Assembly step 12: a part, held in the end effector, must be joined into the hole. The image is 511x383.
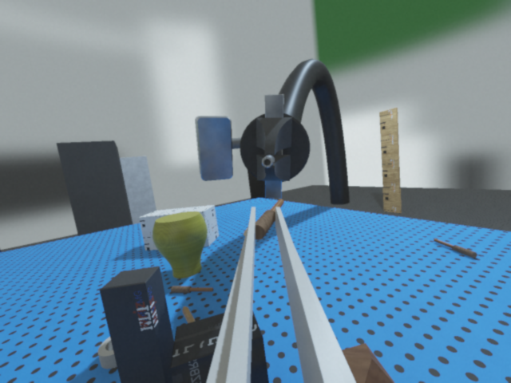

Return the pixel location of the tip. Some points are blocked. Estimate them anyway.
(281, 201)
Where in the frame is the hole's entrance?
(267, 162)
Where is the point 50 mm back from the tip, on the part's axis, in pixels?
(261, 226)
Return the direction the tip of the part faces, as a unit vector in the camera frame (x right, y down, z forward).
[0.31, -0.23, 0.92]
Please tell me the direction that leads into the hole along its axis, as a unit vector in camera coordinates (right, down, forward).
[0.14, -0.24, 0.96]
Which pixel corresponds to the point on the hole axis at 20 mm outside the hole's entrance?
(264, 165)
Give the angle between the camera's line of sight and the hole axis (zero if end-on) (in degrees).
8.0°
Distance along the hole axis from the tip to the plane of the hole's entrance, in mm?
Unclear from nearly end-on: probably 0 to 6 mm. A look from the side would settle it.
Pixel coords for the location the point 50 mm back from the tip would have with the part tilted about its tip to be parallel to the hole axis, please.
(277, 227)
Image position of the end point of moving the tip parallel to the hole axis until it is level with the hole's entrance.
(281, 201)
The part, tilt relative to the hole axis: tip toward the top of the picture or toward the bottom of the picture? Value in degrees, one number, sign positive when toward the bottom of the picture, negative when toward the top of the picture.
0.0
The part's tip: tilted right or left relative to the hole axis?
Right
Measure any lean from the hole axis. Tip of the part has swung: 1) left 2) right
2
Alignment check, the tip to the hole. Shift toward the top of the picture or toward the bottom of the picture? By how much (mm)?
Up, 29.9 mm
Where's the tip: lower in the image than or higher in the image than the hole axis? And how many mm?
Lower, 29.9 mm
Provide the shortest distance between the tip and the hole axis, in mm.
32.0 mm
